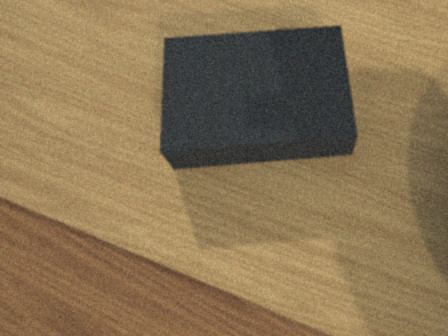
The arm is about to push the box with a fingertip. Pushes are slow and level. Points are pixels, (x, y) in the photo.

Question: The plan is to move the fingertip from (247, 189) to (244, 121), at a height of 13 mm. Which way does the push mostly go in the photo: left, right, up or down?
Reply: up

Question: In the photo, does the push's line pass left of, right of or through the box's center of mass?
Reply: Left of it

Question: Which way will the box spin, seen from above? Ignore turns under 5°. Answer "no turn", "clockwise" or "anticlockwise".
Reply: clockwise
